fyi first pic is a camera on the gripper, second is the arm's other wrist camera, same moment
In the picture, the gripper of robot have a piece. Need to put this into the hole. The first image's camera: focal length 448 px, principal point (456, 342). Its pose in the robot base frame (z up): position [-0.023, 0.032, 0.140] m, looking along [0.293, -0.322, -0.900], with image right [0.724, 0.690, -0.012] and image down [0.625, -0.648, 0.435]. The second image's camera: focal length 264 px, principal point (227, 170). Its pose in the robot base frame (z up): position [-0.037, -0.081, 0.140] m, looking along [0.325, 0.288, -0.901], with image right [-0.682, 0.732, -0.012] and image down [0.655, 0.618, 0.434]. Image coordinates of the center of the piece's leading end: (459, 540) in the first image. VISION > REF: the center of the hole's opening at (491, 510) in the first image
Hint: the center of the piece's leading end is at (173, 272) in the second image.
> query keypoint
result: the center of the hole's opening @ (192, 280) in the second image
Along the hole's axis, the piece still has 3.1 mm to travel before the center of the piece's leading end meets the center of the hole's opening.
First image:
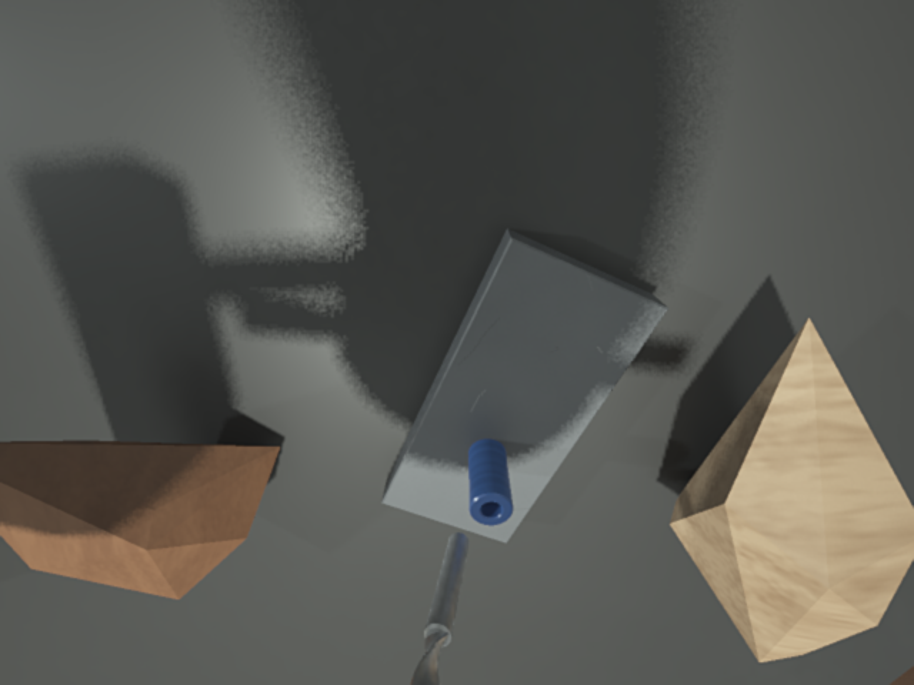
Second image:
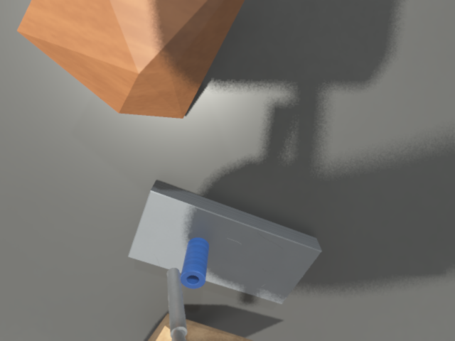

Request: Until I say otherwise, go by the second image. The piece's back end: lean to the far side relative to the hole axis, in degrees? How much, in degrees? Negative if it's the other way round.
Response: -11
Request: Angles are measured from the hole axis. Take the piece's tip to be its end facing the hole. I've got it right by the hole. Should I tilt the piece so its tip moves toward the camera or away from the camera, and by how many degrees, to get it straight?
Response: Tip toward the camera, 11°
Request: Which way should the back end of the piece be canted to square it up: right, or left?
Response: It should be canted left.
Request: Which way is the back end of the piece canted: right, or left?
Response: It's canted right.
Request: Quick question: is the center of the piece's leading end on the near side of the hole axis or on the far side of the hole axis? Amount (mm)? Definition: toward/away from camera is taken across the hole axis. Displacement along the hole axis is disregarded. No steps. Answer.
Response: near side, 6.4 mm
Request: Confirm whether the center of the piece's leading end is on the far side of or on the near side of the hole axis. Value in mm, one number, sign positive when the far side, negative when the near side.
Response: -6.4
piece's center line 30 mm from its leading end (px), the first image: (437, 635)
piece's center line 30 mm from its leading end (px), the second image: (178, 333)
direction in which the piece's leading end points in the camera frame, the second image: [-0.25, -0.29, 0.92]
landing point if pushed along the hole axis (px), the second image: (174, 266)
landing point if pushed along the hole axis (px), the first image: (459, 531)
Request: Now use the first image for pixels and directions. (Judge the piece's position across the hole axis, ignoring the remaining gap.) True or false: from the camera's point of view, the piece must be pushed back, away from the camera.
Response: False
